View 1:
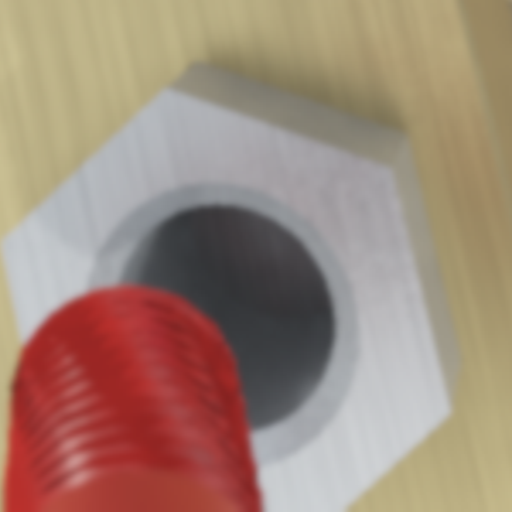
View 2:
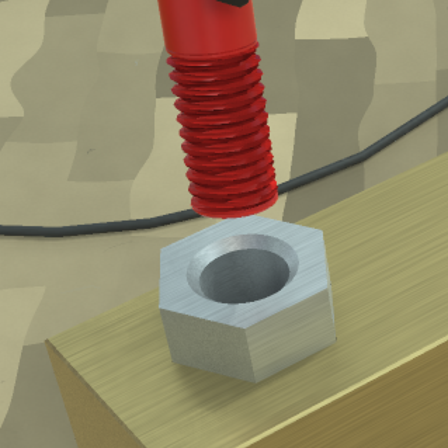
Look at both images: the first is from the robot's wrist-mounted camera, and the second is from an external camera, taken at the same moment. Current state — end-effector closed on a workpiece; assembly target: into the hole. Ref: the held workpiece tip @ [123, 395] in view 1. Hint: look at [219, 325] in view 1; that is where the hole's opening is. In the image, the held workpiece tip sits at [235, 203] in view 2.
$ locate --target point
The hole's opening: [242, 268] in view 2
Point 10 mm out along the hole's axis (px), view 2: [234, 225]
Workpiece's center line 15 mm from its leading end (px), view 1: [131, 495]
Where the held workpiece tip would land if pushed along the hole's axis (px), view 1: [171, 326]
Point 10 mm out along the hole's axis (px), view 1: [195, 364]

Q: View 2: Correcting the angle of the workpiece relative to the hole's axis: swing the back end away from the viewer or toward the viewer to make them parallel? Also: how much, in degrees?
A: Toward, 14.5°

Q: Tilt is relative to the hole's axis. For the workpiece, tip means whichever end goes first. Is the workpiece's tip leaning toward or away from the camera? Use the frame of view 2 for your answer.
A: It's leaning toward the camera.
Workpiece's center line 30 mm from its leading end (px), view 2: [210, 37]
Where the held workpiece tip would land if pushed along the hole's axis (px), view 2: [250, 278]
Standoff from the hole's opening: 17.2 mm

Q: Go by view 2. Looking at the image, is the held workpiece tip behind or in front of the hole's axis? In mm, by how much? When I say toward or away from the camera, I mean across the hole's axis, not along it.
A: In front, 3.6 mm

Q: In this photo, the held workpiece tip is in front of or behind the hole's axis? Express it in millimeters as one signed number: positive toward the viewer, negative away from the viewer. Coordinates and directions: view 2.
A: +3.6

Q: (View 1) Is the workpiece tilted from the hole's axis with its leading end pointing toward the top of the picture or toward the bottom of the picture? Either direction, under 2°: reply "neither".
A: Up

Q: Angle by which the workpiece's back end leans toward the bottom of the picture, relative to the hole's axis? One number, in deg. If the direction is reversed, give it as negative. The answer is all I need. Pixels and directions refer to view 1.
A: +5.3
